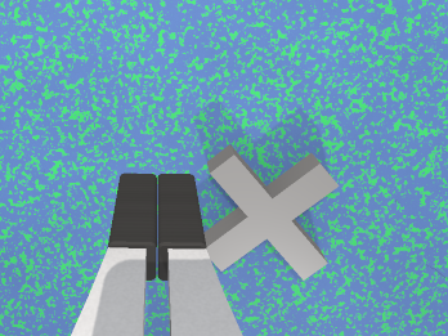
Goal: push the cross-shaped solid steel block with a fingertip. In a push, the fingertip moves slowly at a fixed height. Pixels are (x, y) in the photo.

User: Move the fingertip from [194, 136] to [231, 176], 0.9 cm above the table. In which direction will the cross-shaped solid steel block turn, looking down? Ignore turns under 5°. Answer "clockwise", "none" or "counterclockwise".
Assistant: none
